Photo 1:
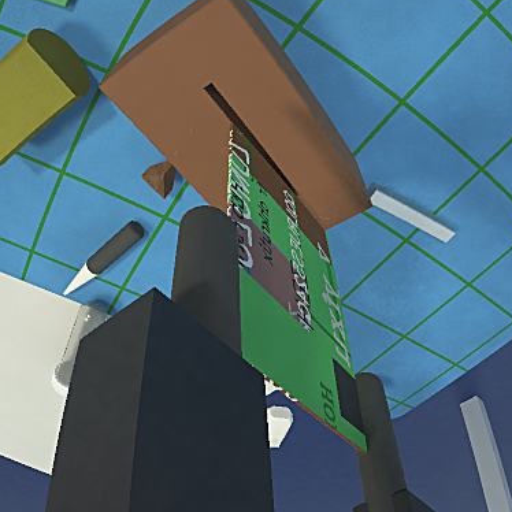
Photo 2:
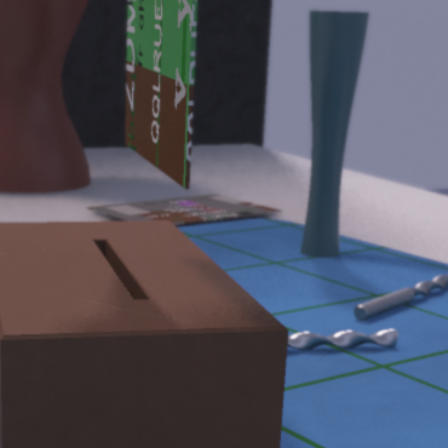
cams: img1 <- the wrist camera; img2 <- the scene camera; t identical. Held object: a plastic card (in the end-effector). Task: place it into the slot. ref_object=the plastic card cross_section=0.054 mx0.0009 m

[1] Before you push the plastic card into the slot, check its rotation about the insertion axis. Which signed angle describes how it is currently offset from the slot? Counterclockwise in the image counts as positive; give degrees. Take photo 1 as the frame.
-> +2°
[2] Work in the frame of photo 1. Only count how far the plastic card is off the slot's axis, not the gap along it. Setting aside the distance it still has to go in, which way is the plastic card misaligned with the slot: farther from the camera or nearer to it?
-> Farther
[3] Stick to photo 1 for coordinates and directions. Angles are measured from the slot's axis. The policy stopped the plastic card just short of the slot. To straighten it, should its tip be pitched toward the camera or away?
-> Its tip should be pitched away from the camera.
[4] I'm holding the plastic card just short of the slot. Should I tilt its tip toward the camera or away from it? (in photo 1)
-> Away from the camera.
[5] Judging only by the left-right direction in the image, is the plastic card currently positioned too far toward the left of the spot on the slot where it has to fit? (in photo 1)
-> No
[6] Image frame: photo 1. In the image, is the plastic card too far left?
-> No
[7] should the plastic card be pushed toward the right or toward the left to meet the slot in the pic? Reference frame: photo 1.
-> toward the left
